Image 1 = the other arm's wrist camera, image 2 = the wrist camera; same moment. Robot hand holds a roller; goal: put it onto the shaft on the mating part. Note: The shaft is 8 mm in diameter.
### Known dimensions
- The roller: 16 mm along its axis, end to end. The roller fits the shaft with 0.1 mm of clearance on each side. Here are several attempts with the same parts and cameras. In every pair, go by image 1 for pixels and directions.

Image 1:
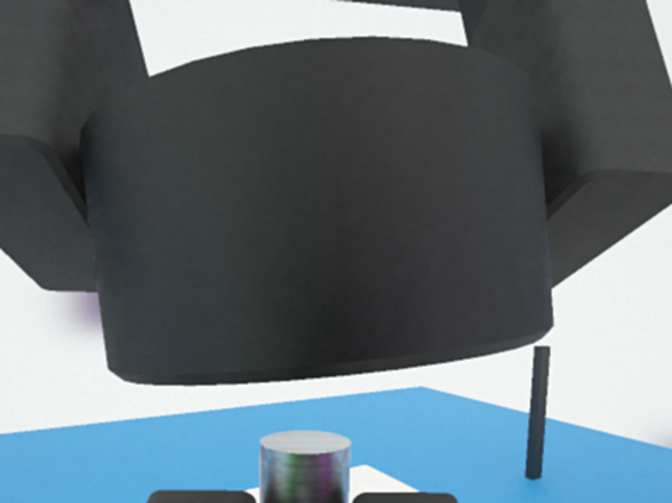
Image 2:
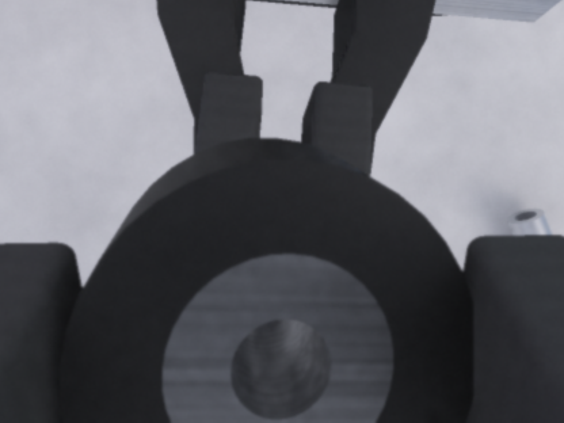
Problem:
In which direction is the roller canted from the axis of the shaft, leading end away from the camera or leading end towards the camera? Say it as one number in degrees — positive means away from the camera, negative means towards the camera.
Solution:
1

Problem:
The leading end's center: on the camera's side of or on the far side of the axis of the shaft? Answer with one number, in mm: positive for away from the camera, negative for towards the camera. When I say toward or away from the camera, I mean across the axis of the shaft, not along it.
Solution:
-2.0
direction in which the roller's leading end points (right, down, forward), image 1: [0.10, 0.99, 0.05]

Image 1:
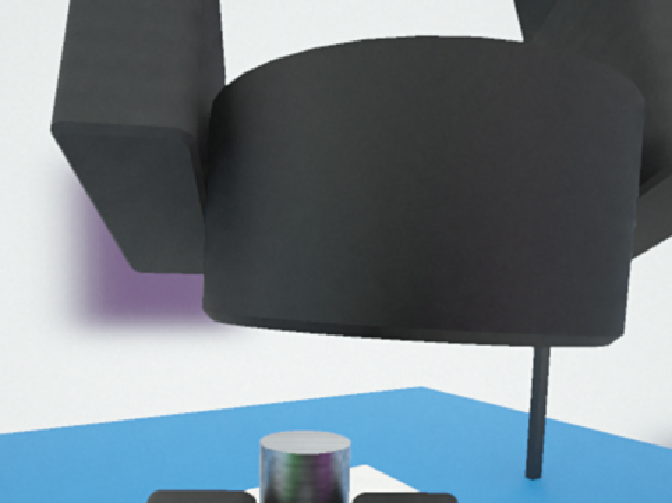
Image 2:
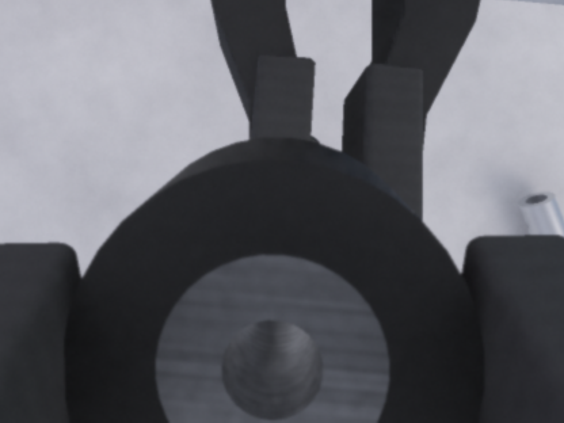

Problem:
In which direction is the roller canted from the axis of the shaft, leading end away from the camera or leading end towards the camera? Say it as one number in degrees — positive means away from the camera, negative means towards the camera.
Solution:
1

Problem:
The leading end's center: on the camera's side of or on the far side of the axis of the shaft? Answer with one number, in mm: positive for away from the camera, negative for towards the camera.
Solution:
1.3
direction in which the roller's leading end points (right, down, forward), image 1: [-0.05, 1.00, 0.07]
